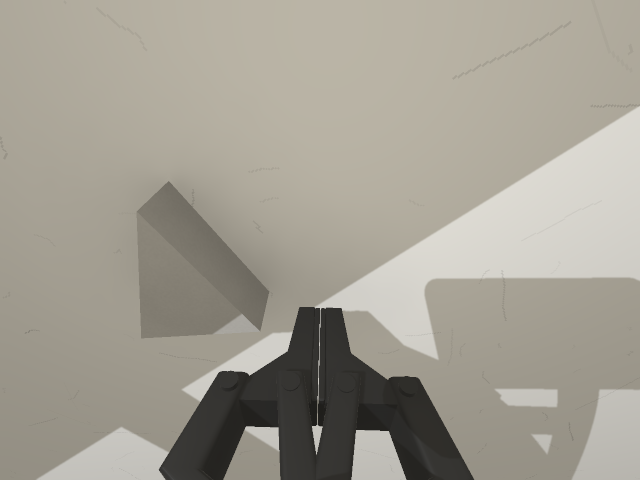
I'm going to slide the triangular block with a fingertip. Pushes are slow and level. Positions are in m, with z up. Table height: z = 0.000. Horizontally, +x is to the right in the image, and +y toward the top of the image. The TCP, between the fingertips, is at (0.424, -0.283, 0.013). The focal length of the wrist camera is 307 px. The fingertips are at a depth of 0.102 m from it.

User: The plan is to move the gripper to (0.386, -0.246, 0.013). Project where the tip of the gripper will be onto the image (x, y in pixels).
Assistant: (177, 227)

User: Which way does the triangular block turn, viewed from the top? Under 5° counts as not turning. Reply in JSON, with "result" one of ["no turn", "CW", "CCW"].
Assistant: {"result": "CCW"}

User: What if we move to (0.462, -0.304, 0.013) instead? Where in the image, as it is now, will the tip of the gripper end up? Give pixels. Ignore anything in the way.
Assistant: (421, 362)

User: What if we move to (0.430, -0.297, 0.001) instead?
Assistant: (335, 322)

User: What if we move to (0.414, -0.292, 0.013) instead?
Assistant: (291, 339)

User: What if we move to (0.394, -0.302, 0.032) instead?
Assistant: (223, 408)
